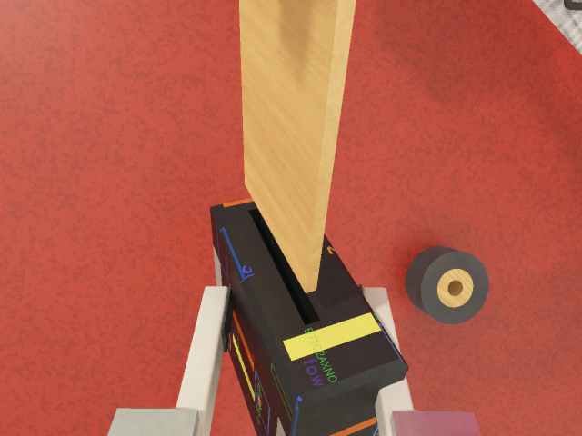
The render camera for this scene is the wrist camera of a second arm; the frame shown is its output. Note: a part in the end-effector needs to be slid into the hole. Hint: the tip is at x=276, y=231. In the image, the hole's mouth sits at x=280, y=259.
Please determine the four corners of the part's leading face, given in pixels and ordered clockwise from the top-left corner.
x=244, y=184, x=253, y=182, x=316, y=290, x=305, y=294
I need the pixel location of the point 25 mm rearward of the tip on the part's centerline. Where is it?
x=279, y=149
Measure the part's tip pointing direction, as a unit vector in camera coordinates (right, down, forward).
[-0.05, 0.73, 0.68]
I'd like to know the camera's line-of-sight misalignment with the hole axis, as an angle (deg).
41.7°
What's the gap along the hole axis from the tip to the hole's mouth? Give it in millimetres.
10 mm
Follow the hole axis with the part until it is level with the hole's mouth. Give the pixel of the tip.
x=275, y=256
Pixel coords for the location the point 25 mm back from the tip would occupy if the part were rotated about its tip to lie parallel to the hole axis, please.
x=280, y=149
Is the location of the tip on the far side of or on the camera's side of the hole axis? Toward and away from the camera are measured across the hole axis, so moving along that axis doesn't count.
Far side
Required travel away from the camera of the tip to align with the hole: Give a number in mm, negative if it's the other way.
-1
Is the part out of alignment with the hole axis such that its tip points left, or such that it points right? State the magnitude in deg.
Right, 0.7°
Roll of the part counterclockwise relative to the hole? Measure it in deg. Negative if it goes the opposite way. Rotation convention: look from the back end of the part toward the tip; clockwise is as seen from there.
1.4
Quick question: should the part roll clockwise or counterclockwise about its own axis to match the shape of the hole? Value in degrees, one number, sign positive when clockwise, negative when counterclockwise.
1.4
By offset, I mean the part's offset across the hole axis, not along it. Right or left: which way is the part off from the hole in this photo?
It's off to the left.
